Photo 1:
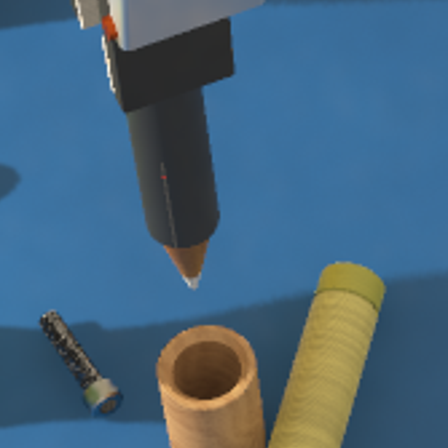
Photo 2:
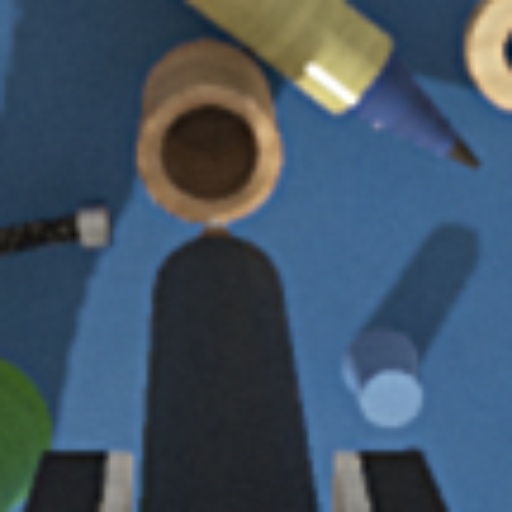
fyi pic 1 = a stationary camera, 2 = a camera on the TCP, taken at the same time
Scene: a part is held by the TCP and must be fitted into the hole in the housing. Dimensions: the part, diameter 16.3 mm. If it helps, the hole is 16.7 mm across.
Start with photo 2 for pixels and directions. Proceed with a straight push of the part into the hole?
Yes. It's lined up and straight, so slide it straight in.
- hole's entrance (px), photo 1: (206, 366)
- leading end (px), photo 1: (193, 286)
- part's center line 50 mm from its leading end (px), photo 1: (172, 154)
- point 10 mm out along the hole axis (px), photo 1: (202, 343)
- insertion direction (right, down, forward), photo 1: [0.08, 0.63, 0.77]
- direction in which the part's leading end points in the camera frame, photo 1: [0.07, 0.64, 0.77]
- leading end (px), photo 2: (214, 225)
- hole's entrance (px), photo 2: (209, 156)
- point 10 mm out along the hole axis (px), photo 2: (211, 174)
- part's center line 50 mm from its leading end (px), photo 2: (221, 376)
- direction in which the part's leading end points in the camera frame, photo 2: [0.00, -0.36, 0.93]
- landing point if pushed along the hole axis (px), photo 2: (209, 156)
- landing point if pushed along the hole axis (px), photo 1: (206, 366)
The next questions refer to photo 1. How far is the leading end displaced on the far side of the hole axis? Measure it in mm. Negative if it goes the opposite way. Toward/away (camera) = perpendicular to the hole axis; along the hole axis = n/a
0.0
